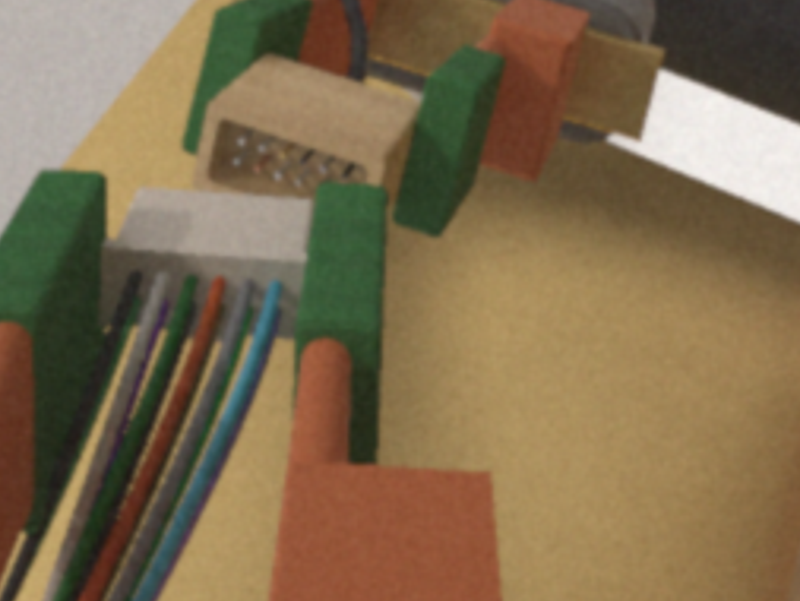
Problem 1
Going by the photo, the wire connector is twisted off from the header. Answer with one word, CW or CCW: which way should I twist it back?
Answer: CW
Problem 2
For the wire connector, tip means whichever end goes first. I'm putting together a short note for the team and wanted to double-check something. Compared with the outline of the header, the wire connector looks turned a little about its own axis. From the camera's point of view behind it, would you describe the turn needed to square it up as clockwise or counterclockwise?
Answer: Clockwise
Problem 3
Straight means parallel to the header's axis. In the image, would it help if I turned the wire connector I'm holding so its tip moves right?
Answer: Yes
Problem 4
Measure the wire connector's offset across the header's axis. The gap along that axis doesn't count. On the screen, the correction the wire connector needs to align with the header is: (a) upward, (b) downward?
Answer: (b) downward
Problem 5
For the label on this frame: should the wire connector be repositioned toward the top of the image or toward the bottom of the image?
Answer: Bottom
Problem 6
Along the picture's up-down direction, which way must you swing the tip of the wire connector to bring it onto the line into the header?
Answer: Downward
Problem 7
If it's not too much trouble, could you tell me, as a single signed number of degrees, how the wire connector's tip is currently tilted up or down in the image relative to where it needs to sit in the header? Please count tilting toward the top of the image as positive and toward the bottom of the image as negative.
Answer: +3°
